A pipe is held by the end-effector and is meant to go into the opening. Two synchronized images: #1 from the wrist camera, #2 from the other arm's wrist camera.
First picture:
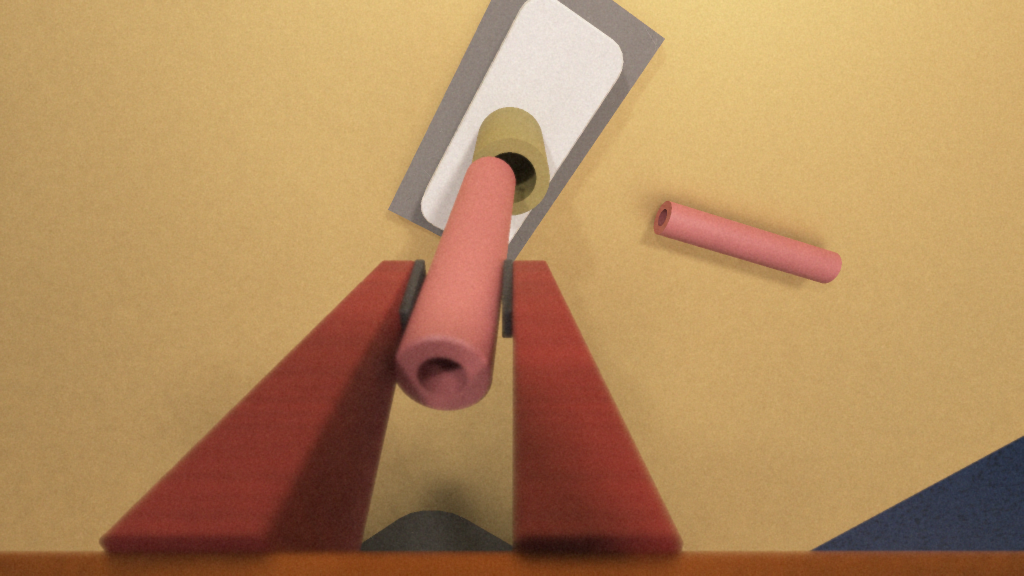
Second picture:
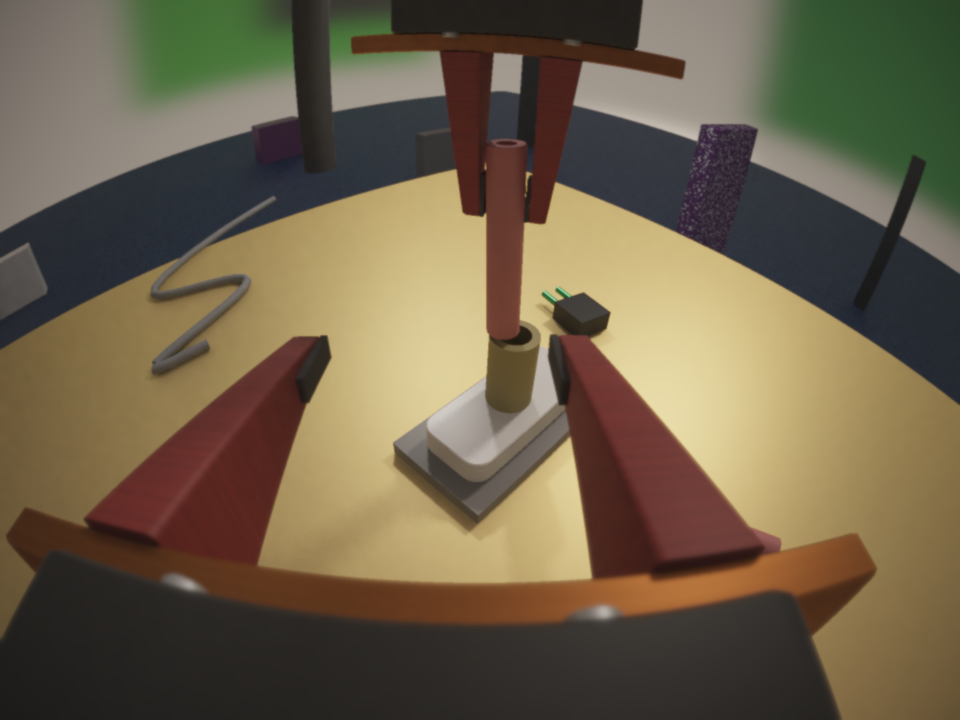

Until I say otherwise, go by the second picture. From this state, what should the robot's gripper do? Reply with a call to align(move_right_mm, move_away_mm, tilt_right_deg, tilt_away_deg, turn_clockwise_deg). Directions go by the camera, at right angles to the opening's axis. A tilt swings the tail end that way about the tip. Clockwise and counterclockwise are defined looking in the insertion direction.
align(5.1, -0.3, 3, 0, 0)
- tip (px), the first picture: (490, 181)
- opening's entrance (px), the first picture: (509, 178)
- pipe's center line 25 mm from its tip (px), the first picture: (480, 221)
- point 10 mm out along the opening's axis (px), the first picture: (509, 192)
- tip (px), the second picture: (502, 329)
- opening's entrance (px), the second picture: (515, 334)
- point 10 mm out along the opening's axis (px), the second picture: (517, 314)
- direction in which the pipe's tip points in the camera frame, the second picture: [0.01, 0.76, 0.65]
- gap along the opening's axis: 1.8 mm
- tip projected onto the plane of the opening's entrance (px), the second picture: (502, 332)
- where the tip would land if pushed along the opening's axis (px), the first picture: (490, 179)
